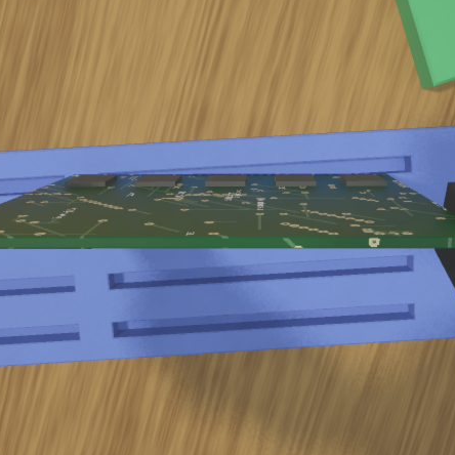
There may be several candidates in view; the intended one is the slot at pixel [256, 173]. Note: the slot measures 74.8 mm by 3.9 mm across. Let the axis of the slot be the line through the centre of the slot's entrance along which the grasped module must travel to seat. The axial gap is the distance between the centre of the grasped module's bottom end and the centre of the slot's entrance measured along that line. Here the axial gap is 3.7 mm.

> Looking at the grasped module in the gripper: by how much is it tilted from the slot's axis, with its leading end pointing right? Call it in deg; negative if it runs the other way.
2
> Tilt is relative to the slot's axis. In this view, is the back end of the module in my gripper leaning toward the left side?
Yes
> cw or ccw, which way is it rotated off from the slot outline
cw
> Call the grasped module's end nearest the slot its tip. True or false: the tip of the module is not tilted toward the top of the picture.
False
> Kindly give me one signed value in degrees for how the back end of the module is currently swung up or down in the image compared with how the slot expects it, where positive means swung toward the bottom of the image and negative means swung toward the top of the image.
+3°
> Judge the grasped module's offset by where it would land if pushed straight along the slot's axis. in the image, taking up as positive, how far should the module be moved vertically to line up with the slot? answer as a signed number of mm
+1 mm
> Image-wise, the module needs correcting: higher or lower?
Higher
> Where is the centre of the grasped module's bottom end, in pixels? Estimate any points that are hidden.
(229, 177)
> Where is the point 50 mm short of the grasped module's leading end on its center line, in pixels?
(211, 221)
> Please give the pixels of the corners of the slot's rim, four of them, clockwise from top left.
(99, 173), (411, 156), (411, 172), (100, 190)
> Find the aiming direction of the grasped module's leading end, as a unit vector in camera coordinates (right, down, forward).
[0.01, -0.16, 0.99]
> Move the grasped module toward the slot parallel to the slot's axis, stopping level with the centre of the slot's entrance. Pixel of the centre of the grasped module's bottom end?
(229, 175)
